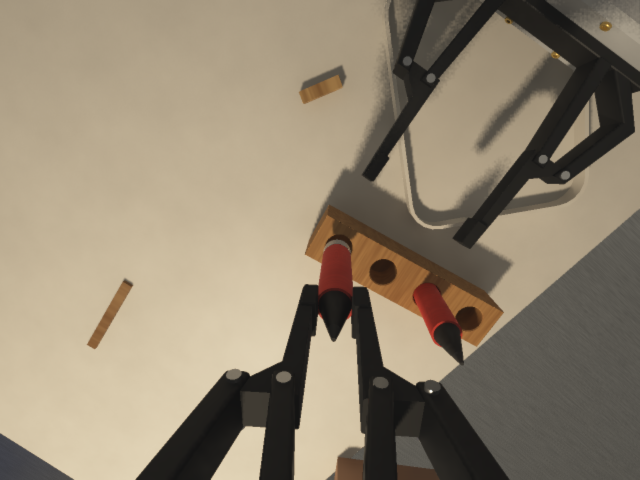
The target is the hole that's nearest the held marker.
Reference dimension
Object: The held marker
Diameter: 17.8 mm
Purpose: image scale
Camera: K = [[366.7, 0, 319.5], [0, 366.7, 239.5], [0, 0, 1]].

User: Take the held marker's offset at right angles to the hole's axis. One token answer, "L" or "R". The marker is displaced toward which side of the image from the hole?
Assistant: L
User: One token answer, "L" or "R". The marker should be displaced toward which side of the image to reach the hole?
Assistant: R
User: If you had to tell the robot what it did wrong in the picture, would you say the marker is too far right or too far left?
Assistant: I'd say it's too far left.
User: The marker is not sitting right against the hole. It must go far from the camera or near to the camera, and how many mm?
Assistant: Far from the camera, by 2 mm.
